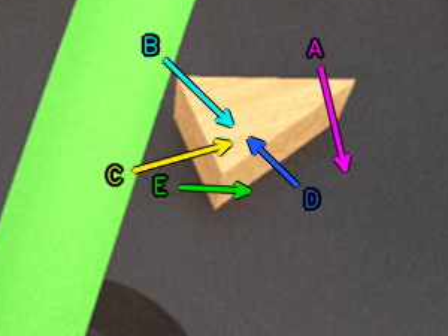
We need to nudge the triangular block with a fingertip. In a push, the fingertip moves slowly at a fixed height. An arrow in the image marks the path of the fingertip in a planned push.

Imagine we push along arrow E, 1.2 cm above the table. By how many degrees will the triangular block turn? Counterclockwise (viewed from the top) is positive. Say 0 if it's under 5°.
27
